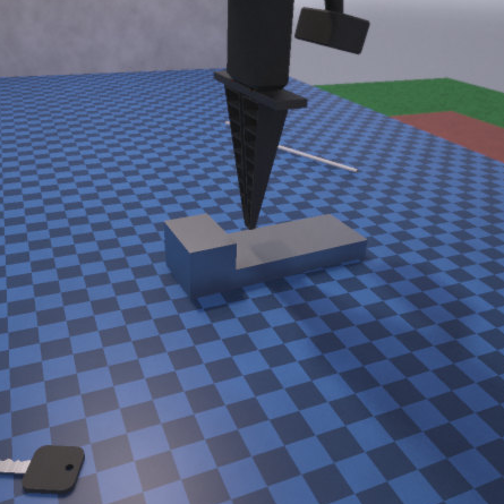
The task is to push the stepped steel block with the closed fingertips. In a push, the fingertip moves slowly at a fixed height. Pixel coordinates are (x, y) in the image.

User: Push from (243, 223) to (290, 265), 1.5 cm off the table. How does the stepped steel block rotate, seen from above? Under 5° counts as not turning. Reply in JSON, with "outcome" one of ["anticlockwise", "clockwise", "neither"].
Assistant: {"outcome": "clockwise"}
